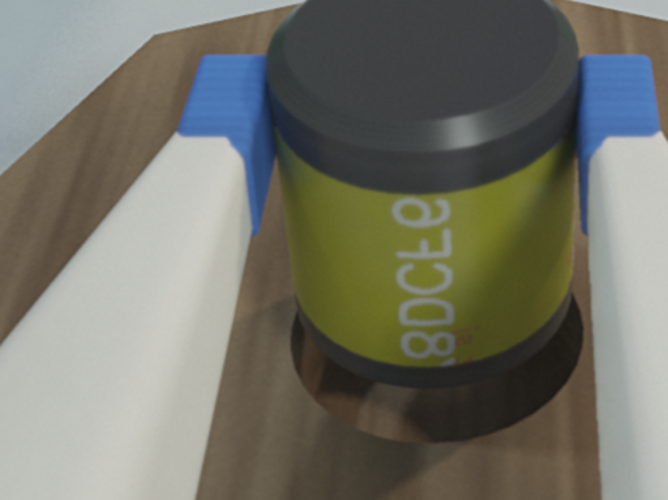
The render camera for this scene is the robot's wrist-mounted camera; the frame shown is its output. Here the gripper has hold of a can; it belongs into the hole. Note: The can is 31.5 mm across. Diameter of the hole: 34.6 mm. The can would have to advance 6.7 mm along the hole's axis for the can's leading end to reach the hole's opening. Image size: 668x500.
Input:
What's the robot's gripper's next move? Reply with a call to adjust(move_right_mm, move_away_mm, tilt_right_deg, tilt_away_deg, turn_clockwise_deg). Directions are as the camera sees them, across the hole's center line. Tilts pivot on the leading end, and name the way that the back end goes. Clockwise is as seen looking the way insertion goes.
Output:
adjust(0.1, 1.1, 0, 2, 0)
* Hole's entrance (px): (437, 329)
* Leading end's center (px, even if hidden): (434, 294)
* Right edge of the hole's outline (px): (582, 321)
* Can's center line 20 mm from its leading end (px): (428, 162)
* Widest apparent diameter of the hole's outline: 293 px
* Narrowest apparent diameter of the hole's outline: 209 px
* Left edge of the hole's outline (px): (290, 337)
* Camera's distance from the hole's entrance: 17.8 cm
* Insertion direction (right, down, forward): [0.00, 0.83, 0.56]
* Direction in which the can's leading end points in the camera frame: [0.00, 0.80, 0.59]
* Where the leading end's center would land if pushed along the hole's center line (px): (436, 335)
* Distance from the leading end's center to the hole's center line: 1.1 mm
